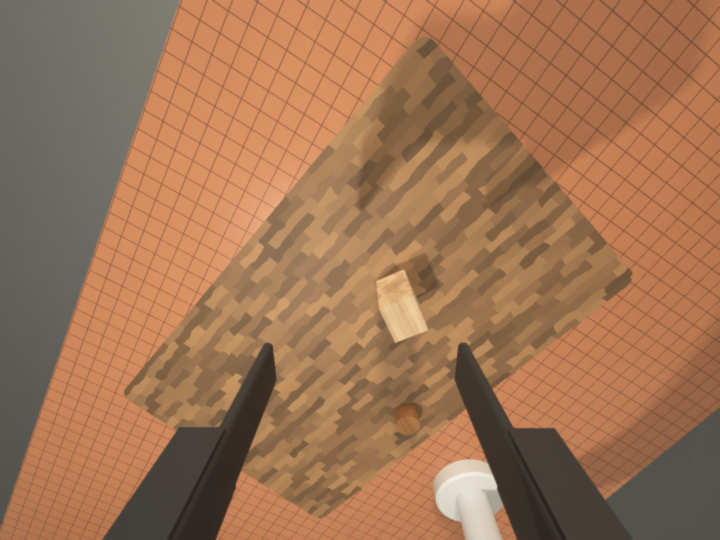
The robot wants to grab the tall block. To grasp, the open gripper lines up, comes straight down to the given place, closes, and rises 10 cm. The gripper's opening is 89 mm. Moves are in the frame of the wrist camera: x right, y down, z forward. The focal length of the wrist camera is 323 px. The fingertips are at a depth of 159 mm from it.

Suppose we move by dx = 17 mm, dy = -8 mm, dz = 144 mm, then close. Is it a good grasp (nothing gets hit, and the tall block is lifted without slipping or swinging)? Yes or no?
Yes

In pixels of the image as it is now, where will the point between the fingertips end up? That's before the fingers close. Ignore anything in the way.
(380, 309)

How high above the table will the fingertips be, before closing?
40 mm

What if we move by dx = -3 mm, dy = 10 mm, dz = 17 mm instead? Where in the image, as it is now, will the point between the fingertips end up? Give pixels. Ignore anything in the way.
(359, 371)

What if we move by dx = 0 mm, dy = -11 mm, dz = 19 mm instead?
(364, 331)
